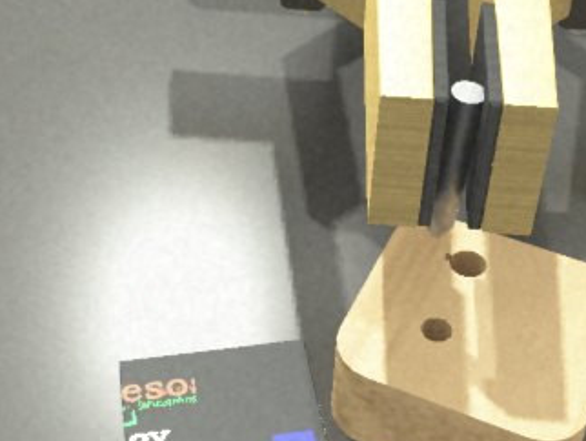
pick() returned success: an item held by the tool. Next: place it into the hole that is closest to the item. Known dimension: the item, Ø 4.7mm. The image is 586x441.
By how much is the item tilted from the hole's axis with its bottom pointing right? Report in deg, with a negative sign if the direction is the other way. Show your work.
Bottom at [436, 233]
20 mm back along its center line: [459, 132]
If it were straight, that would be at [451, 131]
The difference has a component of 8.0 px right
At about 7.25 px/mm, that's 8.0 / 7.25 = 1.1 mm
Its top leans asin(1.1 / 20) = 3° that way, so its bottom points left
=> -3
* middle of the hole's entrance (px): [436, 328]
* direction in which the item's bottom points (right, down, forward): [-0.11, 0.75, 0.66]

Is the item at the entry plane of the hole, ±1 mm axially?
no
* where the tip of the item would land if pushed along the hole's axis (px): [421, 330]
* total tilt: 3 deg
